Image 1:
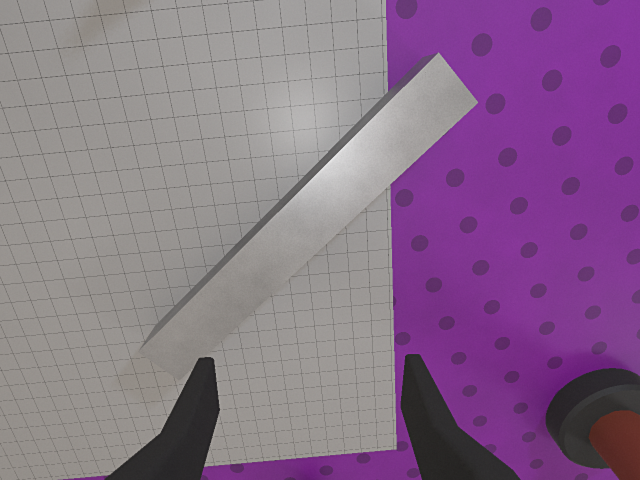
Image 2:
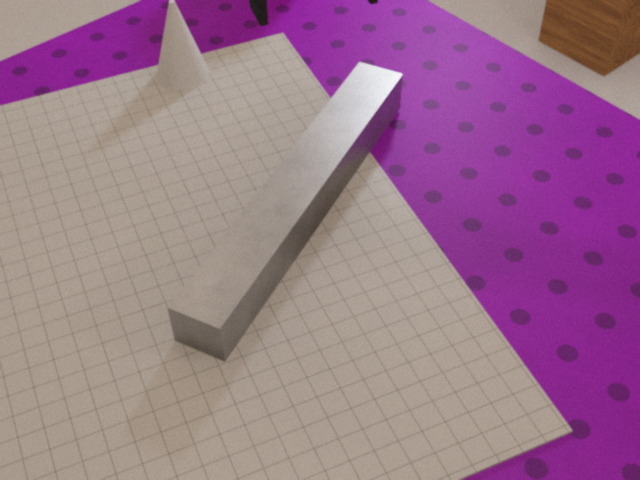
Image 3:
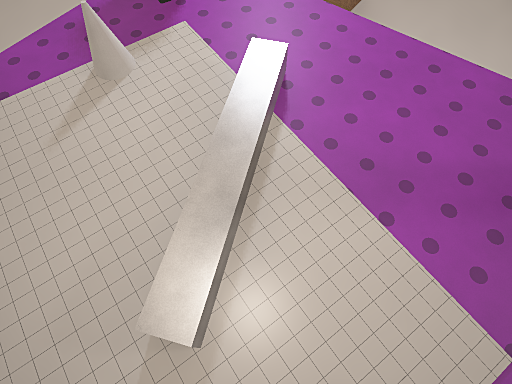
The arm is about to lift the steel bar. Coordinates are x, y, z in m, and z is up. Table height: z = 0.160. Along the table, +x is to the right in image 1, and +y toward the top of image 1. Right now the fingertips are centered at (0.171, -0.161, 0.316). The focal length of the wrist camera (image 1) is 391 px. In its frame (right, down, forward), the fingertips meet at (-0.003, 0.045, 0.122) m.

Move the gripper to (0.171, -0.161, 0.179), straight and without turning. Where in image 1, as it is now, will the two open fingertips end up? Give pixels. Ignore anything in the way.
(263, 234) and (354, 233)

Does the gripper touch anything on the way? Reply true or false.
true

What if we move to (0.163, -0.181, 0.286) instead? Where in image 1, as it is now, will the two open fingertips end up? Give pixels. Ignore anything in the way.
(218, 372) and (362, 370)

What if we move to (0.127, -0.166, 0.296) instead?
(109, 360) and (270, 357)

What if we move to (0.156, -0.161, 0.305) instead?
(181, 362) and (353, 360)

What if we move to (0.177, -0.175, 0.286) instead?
(252, 359) and (397, 357)

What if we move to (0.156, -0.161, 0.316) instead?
(170, 386) and (357, 383)

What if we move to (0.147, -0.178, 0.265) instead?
(193, 336) and (322, 334)

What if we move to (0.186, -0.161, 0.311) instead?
(269, 373) and (446, 370)

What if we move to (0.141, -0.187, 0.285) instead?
(165, 384) and (308, 382)
